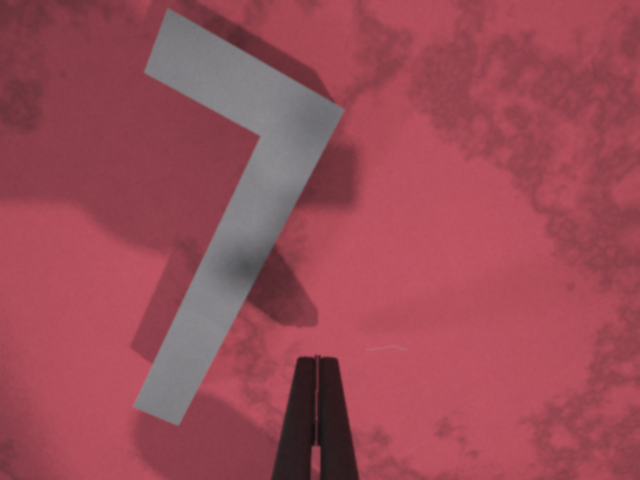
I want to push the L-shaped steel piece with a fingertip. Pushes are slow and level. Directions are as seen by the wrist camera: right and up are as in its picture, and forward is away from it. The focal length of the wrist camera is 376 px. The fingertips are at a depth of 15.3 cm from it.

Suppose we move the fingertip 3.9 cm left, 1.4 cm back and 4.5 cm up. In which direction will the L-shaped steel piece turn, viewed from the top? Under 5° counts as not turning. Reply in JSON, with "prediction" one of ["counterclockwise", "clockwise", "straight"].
{"prediction": "clockwise"}
